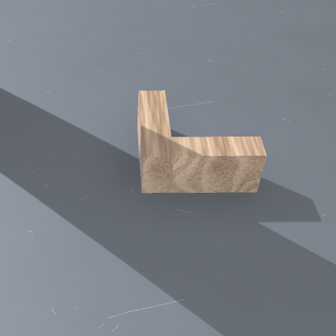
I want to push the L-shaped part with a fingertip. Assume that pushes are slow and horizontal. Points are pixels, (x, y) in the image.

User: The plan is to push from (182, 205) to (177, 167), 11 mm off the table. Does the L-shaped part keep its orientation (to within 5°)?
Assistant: Yes.

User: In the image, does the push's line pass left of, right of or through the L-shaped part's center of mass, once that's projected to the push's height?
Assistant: Through it

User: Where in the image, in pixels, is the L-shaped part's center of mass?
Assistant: (179, 150)

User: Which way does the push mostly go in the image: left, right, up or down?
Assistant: up
